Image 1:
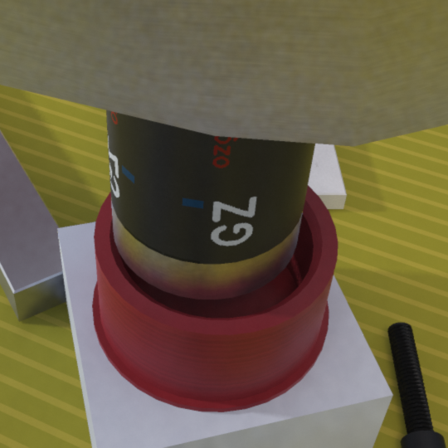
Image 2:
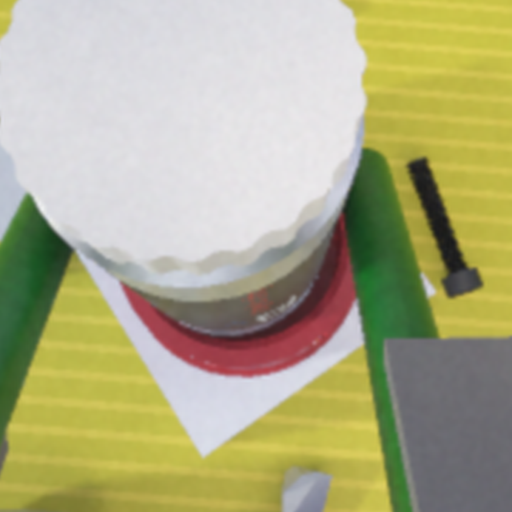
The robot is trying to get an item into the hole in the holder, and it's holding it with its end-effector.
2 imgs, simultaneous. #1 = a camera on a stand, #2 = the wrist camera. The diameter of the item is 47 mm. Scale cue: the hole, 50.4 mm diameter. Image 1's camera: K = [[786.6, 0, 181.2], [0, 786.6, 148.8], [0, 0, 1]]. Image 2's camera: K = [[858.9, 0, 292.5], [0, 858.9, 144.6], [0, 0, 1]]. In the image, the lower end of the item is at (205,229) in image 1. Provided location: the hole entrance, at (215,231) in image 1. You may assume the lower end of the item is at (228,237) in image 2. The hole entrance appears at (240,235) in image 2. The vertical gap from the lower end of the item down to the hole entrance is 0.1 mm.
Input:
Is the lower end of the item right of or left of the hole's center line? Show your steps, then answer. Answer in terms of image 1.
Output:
Bottom at (205,229), hole at (215,231)
Gap along the axis ≈ 0.1 mm
Pushed straight in, it lands at (205,230)
Its miss has a component of 11.0 px left
Scale that way ≈ 3.9 px/mm
Offset = 11.0 / 3.9 = 2.8 mm
=> Left
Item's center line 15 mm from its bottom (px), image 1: (207,188)
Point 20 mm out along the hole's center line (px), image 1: (220,176)
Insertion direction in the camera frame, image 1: [-0.02, 0.74, 0.68]
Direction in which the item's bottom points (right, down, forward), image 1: [-0.02, 0.74, 0.68]
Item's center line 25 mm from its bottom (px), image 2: (222,217)
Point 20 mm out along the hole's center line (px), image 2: (236,220)
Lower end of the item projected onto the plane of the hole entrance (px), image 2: (228,237)
